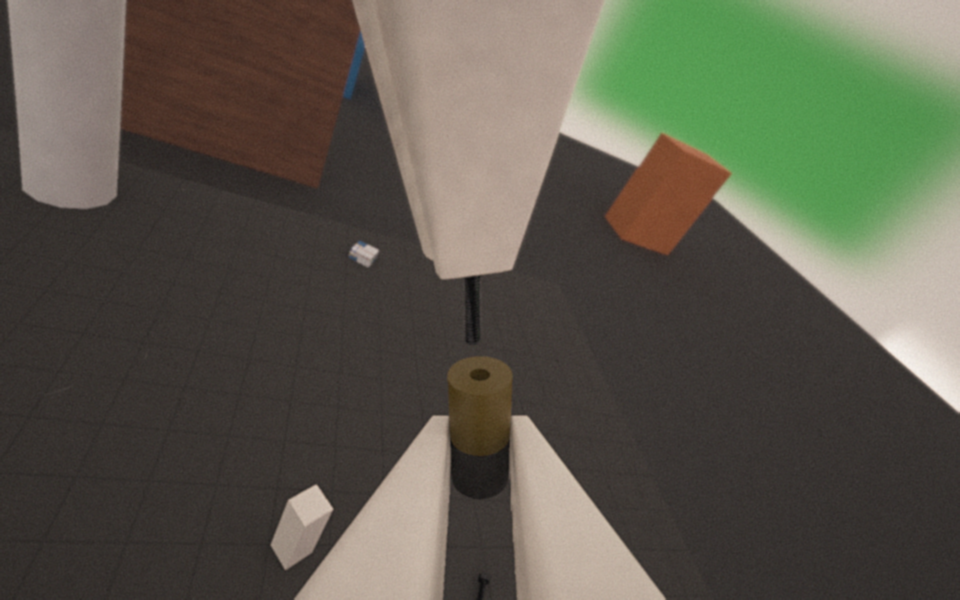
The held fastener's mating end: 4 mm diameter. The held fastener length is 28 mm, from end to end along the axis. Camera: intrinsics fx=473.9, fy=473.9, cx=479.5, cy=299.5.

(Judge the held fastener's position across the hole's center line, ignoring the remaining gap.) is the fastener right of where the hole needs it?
no

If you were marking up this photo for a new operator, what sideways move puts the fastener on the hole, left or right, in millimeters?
Right, 1.7 mm

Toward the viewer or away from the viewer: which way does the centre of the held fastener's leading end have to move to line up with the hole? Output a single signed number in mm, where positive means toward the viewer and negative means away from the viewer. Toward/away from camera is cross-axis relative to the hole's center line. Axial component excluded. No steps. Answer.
6.4

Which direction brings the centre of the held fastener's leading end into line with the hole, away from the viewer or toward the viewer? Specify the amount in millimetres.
Toward, 6.4 mm

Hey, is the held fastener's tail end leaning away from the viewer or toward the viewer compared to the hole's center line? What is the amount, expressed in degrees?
0°

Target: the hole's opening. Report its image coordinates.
(480, 374)

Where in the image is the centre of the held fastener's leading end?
(472, 341)

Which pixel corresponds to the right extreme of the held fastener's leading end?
(480, 341)

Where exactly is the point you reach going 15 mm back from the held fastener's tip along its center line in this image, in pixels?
(472, 284)

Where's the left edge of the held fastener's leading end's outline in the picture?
(464, 341)

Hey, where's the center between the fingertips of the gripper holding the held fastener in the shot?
(465, 264)

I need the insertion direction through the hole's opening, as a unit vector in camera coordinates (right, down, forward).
[0.00, 0.89, 0.45]

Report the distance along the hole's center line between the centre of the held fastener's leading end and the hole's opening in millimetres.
5.3 mm

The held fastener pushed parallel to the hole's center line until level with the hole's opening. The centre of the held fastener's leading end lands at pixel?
(472, 359)

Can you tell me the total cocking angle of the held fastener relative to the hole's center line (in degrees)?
0°
